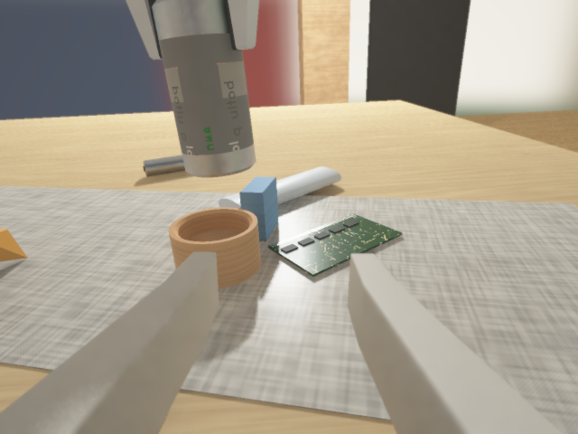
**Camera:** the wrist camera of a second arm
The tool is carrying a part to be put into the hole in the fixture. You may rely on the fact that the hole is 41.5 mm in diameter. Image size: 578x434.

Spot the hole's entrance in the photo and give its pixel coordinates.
(213, 223)
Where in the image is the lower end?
(221, 168)
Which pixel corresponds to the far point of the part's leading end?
(220, 161)
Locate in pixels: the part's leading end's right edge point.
(252, 164)
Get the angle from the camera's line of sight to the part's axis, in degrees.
76°
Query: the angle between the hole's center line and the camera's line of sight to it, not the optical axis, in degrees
67°
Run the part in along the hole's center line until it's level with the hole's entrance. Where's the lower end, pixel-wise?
(228, 227)
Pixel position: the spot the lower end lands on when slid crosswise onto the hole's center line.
(206, 166)
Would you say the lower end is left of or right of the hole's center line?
Right
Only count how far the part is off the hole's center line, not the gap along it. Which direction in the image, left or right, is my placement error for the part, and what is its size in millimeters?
Right, 8.1 mm
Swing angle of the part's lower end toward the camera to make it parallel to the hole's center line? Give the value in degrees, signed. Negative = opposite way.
-1
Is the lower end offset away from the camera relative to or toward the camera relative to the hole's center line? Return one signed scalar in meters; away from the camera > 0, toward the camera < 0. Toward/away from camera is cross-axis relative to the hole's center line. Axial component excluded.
-0.0077
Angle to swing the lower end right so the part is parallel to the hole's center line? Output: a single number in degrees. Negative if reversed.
-2
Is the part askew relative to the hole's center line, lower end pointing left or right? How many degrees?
Right, 2°
